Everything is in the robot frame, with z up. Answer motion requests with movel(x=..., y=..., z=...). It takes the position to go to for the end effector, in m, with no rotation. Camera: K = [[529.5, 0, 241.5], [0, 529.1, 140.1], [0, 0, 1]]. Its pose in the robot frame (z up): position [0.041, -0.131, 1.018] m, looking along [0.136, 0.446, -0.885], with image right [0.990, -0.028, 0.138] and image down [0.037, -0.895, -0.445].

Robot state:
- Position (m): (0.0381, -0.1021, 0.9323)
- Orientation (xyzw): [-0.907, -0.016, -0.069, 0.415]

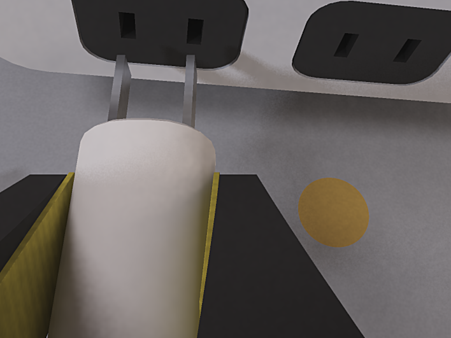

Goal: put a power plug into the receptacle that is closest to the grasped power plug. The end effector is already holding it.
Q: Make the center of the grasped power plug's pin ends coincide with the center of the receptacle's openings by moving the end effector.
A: movel(x=0.0384, y=-0.0954, z=0.9343)
